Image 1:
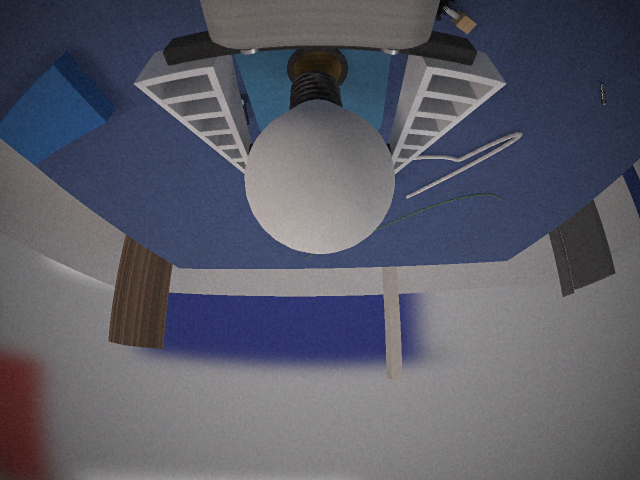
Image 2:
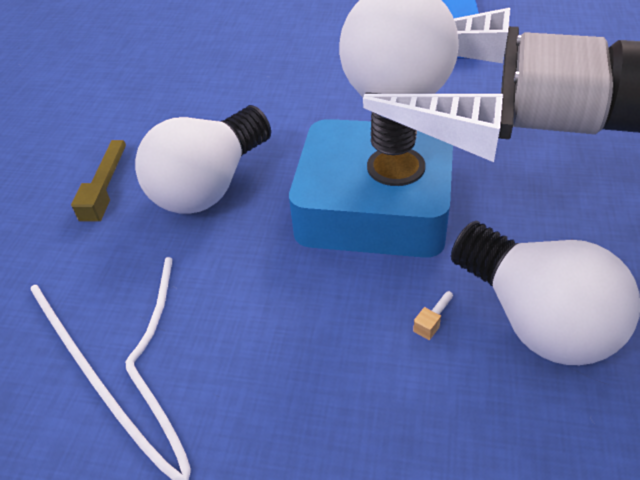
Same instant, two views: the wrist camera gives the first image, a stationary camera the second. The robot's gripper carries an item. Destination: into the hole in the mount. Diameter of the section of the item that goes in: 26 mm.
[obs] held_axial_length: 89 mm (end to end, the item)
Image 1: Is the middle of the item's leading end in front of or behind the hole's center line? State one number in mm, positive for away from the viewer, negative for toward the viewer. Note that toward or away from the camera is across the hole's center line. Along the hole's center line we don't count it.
2.3

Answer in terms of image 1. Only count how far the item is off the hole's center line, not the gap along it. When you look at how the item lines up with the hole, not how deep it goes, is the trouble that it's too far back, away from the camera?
Yes

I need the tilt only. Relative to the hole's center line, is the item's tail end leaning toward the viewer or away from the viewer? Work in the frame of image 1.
Toward

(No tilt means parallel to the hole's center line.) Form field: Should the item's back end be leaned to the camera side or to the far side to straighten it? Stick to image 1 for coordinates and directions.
The back end should be leaned 2° to the far side.

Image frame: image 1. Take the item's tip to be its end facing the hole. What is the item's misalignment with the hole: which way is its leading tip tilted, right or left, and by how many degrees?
Left, 2 degrees

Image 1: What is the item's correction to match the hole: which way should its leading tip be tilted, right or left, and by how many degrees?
Right, 2 degrees
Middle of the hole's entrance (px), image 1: (317,70)
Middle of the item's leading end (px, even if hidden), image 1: (314,89)
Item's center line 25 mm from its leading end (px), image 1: (316,119)
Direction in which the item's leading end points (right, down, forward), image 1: [-0.04, -0.91, 0.40]
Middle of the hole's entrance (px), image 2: (396,164)
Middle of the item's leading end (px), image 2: (393,141)
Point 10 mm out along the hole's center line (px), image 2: (396,150)
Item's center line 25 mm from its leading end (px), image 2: (395,105)
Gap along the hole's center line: 15.1 mm
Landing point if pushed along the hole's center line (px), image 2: (392,162)
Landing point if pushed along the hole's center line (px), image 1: (315,73)
